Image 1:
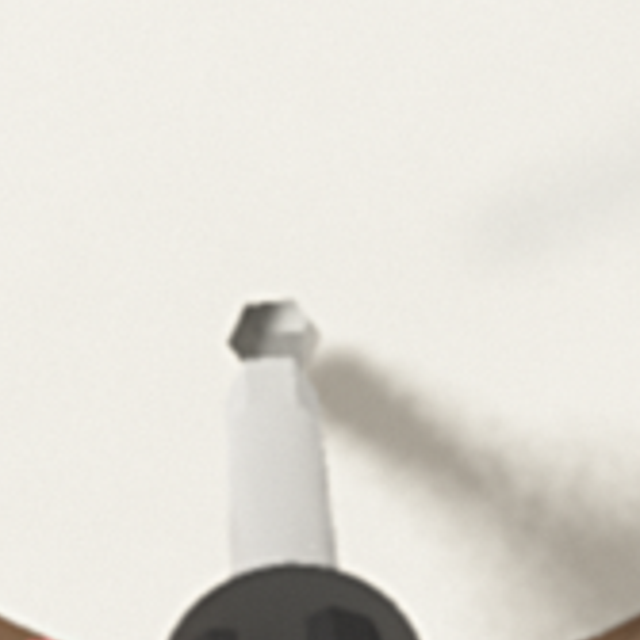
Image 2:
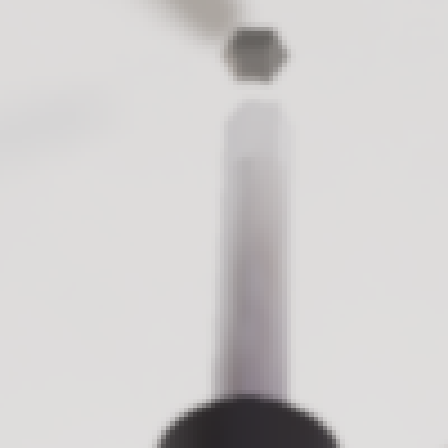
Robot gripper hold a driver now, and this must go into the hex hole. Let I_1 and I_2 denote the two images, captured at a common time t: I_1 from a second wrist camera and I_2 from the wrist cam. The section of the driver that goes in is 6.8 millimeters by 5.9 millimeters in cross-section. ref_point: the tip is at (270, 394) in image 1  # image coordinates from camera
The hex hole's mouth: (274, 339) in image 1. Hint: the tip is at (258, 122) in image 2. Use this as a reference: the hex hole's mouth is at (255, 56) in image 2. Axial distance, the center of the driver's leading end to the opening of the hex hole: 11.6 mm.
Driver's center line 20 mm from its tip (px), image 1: (279, 502)
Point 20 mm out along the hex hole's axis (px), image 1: (269, 460)
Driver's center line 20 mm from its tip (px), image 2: (254, 252)
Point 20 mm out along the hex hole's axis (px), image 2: (263, 157)
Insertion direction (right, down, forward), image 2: [0.03, -0.63, 0.77]
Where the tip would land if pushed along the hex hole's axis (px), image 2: (254, 65)
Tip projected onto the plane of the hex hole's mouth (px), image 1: (273, 327)
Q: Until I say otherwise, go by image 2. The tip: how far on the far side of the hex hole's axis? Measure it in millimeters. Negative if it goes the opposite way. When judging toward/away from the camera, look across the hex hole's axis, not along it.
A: 1.0
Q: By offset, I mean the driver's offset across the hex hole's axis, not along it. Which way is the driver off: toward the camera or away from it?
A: Away from the camera, 1.0 mm.
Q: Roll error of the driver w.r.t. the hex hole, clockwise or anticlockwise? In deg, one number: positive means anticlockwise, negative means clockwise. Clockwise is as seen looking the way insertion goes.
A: -3
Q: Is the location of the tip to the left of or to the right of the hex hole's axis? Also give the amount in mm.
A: Left, 0.2 mm
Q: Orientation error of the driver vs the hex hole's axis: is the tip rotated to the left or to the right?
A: Right
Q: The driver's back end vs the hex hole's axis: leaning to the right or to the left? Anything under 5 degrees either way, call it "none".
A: none
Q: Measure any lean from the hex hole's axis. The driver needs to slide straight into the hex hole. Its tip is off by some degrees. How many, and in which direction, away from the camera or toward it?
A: 5 degrees, toward the camera.
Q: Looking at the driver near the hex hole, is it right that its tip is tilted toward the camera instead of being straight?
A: Yes
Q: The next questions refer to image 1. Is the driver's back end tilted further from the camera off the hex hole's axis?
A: No
